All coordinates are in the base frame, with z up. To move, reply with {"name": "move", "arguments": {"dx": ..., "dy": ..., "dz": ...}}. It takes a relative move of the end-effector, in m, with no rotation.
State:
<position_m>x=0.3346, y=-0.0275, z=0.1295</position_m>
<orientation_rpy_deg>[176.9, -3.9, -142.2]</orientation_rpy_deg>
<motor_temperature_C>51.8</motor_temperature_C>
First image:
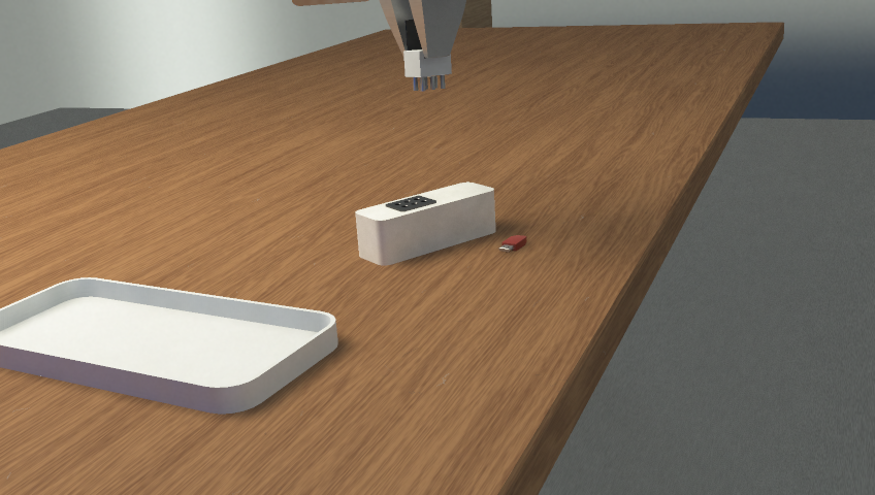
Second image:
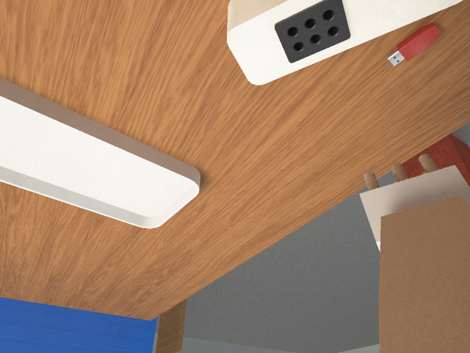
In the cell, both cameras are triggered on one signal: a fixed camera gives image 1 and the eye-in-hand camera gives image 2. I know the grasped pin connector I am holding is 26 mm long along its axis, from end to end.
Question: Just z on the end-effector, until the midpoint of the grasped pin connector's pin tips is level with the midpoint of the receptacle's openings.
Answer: {"name": "move", "arguments": {"dx": 0.0000, "dy": 0.0000, "dz": -0.0763}}
